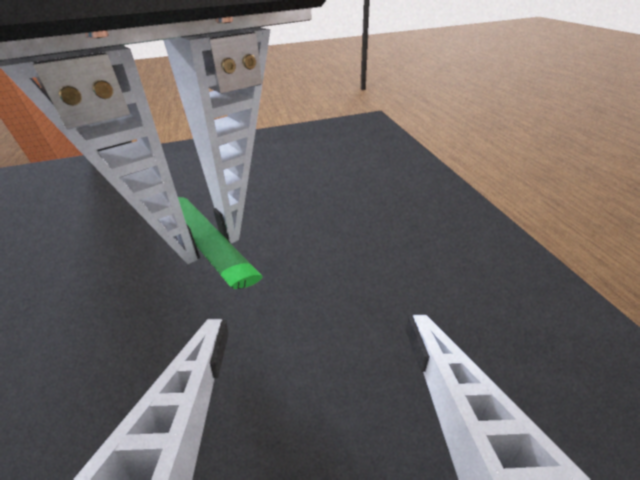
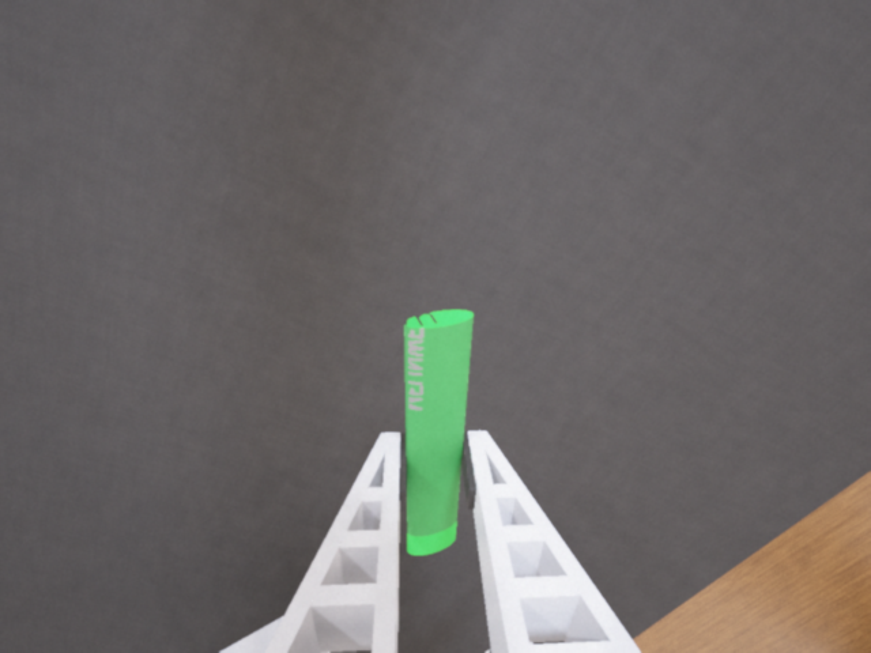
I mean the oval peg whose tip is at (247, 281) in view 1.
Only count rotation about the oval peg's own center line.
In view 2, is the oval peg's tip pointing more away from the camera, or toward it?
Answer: away
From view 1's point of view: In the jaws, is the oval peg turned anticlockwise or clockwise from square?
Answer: clockwise
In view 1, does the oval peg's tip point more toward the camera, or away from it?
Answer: toward
